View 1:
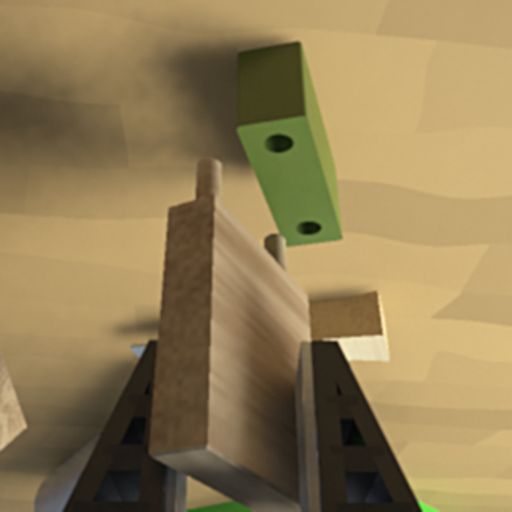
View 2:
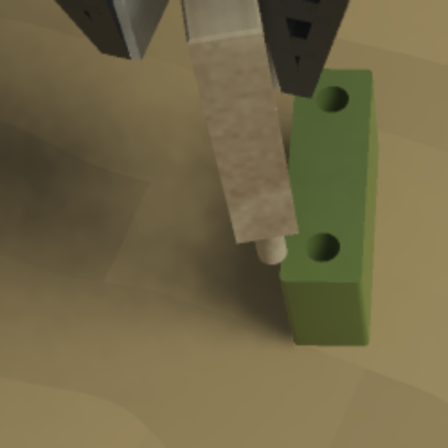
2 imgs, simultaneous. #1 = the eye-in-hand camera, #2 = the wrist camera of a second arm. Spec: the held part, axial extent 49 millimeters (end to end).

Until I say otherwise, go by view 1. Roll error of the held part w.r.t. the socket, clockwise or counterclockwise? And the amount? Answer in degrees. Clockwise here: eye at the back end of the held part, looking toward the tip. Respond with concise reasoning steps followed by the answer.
Across its tip, its midline runs from (234, 205) to (253, 199)
Matched to the socket, that would run from (233, 204) to (254, 201)
So it's rolled about 12° counterclockwise
Answer: 12° counterclockwise
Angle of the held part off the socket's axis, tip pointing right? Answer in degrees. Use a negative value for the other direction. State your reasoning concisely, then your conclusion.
Tip at (243, 202)
30 mm back along its center line: (244, 360)
If it were straight, that would be at (243, 360)
The difference has a component of 0.6 px right
At about 6.34 px/mm, that's 0.6 / 6.34 = 0.1 mm
Its back end leans asin(0.1 / 30) = 0° that way
Answer: 0
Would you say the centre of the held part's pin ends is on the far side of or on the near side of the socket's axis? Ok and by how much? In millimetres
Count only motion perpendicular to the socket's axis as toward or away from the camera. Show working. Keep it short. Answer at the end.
View 1: tip at (243, 202), socket at (294, 189)
View 2: tip at (260, 179), socket at (327, 171)
Let g be the gap along the axis, d the offset away from view 1's camera, and s the offset to the right in view 1
s ≈ -9.3 mm
In view 1 it looks 2.1 mm out along the axis: 0.82 g + 0.58 d + 0.02 s = 2.1
In view 2 it looks 0.1 mm out along the axis: 0.62 g - 0.73 d - 0.29 s = 0.1
Solving: g = 0.2 mm, d = 3.7 mm
Answer: 3.7 mm to the far side
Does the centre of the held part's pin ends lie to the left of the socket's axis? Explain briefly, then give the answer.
Tip at (243, 202), socket at (294, 189)
Gap along the axis ≈ 0.2 mm
Pushed straight in, it lands at (243, 201)
Its miss has a component of 51.1 px left
Scale that way ≈ 5.48 px/mm
Offset = 51.1 / 5.48 = 9.3 mm
Answer: Yes
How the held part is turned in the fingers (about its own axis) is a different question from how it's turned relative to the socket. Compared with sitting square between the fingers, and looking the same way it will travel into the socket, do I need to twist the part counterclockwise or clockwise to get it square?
clockwise
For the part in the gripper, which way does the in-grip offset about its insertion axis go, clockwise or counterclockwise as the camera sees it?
counterclockwise
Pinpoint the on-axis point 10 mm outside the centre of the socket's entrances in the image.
(297, 236)
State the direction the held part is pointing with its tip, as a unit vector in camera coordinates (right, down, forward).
[0.00, -0.74, 0.67]
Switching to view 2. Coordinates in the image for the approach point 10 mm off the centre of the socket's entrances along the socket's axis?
(321, 126)
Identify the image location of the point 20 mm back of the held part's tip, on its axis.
(240, 85)
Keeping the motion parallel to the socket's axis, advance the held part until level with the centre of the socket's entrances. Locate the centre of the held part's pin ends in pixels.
(260, 180)
